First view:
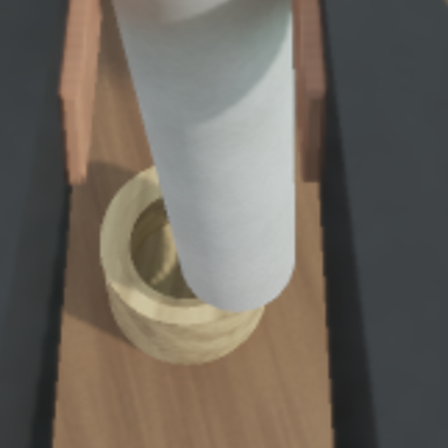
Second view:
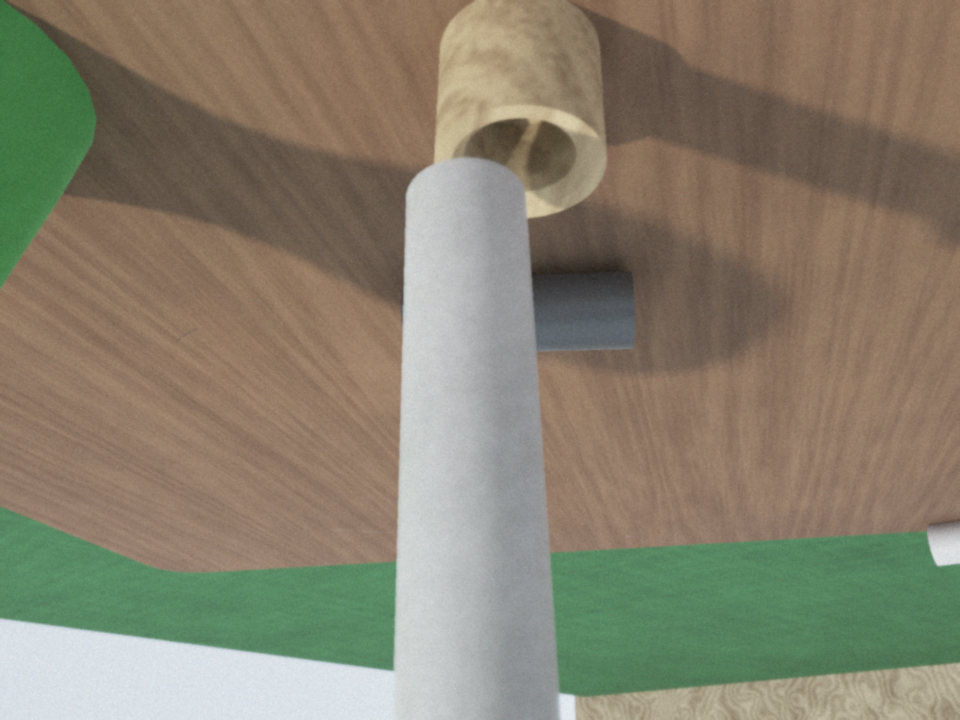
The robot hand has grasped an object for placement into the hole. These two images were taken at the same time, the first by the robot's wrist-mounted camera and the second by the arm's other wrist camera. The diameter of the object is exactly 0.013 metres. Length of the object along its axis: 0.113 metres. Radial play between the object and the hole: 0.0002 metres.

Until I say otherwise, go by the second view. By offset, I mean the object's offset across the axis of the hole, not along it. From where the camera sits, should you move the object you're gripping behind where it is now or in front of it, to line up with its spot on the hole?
Behind
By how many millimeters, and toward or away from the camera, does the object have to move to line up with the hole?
4.4 mm away from the camera.
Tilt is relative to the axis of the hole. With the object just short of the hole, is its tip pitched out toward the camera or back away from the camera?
Back away from the camera
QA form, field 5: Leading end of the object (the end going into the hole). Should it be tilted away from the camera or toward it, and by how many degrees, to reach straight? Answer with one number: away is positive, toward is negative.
-4°
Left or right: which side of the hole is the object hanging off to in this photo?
left
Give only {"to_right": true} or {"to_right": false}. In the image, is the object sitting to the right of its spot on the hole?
{"to_right": false}
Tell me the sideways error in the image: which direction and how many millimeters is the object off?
Left, 6.1 mm
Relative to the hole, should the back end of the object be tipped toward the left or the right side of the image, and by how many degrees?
Toward the left side, 2 degrees
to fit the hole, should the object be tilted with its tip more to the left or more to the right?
right
